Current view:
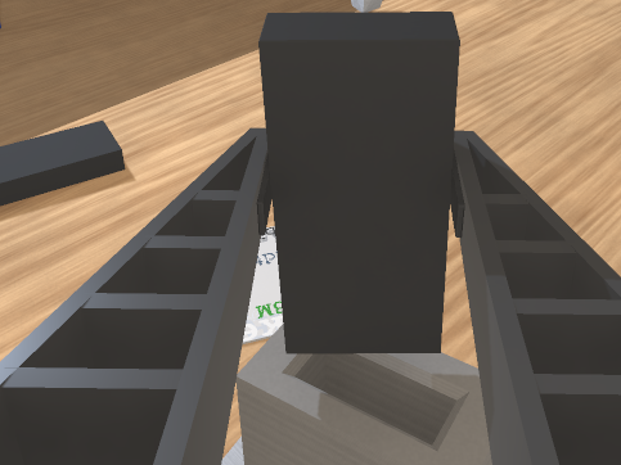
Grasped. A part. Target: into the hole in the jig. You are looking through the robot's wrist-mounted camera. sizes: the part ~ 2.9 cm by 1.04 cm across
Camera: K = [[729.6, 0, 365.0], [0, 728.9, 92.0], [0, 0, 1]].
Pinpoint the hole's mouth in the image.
(374, 381)

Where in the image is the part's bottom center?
(363, 332)

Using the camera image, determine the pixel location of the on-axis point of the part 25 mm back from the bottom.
(362, 233)

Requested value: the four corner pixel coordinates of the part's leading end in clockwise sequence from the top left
(291, 312), (436, 312), (440, 354), (286, 354)

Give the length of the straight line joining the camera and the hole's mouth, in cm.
15.0 cm

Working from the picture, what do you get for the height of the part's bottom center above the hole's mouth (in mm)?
6.9

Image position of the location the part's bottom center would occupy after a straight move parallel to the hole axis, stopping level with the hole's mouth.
(362, 358)

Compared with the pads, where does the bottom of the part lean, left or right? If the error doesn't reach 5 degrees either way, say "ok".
ok

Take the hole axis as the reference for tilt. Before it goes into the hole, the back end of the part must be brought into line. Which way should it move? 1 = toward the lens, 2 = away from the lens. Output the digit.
2

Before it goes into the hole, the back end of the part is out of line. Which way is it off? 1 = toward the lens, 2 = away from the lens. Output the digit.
1

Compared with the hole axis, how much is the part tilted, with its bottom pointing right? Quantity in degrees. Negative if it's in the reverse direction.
1

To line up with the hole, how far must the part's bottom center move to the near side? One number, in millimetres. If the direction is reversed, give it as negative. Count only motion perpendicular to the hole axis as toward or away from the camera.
5.7

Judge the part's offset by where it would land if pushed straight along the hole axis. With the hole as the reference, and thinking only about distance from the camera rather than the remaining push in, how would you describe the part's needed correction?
Closer to the camera

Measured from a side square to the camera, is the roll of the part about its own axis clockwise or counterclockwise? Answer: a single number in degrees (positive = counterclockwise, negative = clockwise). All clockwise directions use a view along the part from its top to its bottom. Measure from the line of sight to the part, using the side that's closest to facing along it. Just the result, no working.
-1

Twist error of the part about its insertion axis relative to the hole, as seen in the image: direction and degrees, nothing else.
counterclockwise 30°

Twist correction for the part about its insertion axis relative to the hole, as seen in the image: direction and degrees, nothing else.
clockwise 30°
